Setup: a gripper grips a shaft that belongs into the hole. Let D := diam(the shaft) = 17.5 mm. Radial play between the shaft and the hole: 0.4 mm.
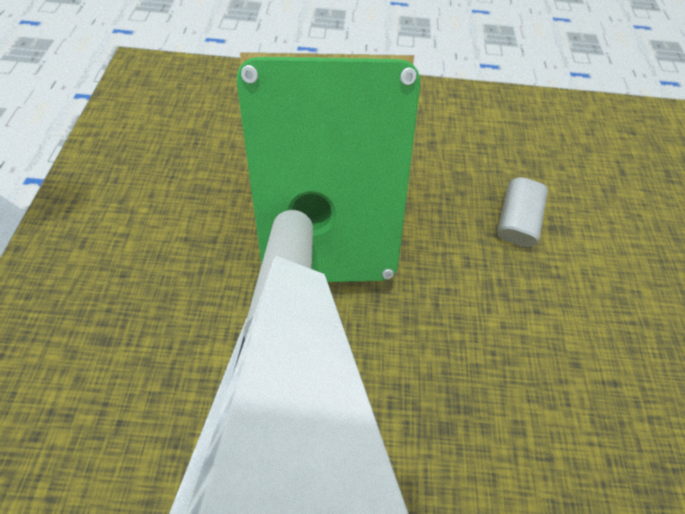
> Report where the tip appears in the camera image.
(293, 228)

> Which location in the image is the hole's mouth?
(311, 214)

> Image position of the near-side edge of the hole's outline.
(313, 195)

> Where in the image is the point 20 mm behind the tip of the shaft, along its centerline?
(289, 252)

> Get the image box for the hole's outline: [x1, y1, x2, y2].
[291, 195, 331, 232]

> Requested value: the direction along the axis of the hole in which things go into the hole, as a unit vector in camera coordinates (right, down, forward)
[-0.06, -0.52, 0.85]

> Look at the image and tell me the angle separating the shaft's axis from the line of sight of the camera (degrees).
28°

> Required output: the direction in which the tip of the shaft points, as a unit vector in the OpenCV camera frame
[-0.06, -0.53, 0.85]

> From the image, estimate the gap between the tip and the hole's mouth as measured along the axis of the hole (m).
0.0077 m

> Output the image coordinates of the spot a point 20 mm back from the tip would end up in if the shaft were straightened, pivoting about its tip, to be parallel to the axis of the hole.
(289, 251)

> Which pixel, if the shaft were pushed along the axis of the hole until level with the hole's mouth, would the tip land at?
(294, 221)

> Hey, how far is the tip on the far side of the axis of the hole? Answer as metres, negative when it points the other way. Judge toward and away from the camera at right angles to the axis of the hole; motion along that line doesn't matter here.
0.0043

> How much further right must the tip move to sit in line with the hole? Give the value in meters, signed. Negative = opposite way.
0.0077

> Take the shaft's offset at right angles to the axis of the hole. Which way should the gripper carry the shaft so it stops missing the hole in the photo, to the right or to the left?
It should carry it to the right.
